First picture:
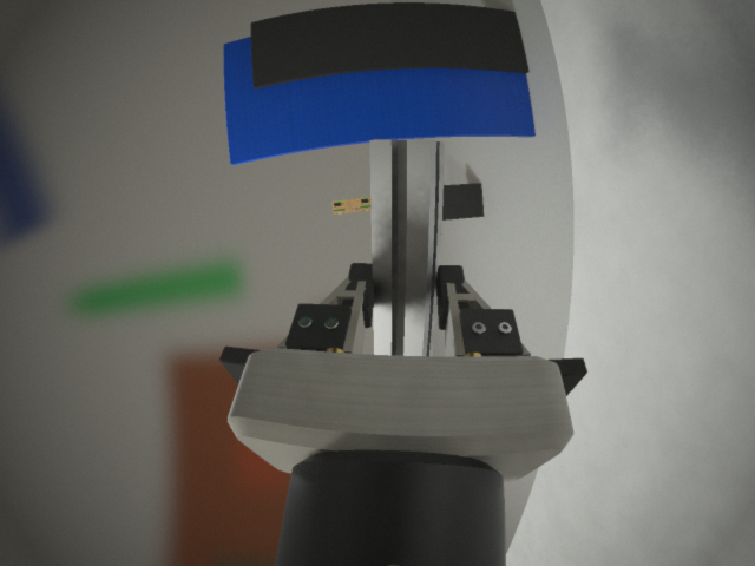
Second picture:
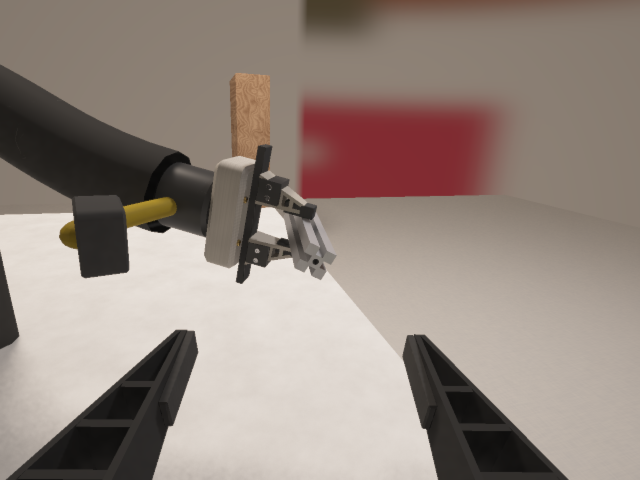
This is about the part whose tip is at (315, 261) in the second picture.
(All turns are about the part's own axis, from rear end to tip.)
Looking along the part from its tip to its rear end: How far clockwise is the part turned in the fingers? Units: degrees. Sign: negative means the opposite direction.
18
